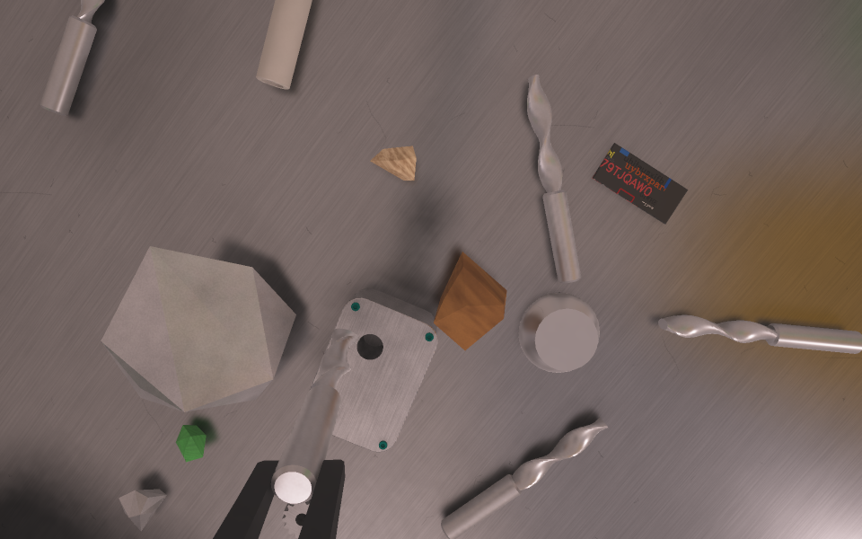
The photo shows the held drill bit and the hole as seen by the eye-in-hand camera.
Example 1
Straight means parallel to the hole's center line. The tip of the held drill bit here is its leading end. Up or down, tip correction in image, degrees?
Down 9.5°

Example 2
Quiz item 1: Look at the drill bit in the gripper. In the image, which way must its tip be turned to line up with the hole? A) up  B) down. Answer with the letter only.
B

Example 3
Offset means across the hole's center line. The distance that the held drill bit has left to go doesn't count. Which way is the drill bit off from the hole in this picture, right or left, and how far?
Left, 8.9 mm

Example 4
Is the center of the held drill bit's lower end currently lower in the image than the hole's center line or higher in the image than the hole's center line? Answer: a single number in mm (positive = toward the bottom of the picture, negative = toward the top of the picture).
-9.8

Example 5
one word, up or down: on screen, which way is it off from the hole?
up
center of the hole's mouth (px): [370, 346]
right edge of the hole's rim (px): [383, 346]
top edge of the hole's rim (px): [369, 334]
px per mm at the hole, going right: 2.0

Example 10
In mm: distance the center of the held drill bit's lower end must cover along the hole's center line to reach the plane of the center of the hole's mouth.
Unclear from nearly end-on: about 0 to 24 mm. A look from the side would settle it.
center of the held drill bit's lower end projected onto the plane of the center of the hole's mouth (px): [351, 327]
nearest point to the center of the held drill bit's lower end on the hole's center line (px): [366, 356]
